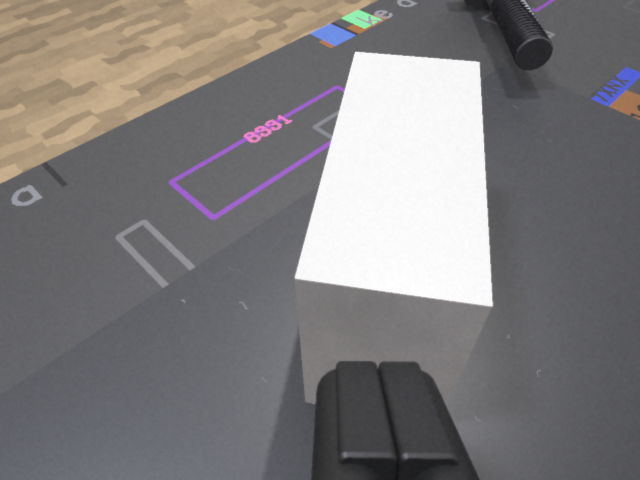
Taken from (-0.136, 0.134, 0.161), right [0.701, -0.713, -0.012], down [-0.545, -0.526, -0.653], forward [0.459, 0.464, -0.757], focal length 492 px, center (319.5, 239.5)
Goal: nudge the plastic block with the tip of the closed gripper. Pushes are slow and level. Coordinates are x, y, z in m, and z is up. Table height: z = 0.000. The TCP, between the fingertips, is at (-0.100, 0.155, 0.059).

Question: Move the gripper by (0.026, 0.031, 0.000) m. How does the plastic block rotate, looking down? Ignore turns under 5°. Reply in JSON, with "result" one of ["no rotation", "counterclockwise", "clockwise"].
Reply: {"result": "clockwise"}

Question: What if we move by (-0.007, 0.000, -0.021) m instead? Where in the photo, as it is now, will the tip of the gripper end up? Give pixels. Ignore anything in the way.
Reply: (350, 466)

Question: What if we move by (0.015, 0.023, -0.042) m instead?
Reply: (340, 376)
